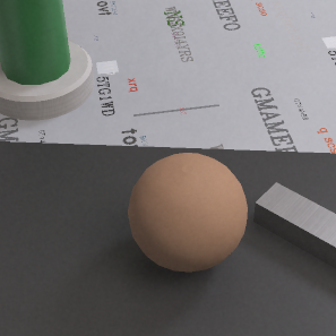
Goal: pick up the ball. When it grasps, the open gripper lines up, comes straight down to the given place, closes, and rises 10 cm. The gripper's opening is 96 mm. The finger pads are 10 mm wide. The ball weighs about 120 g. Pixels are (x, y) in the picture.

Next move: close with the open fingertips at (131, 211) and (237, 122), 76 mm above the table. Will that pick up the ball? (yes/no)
no
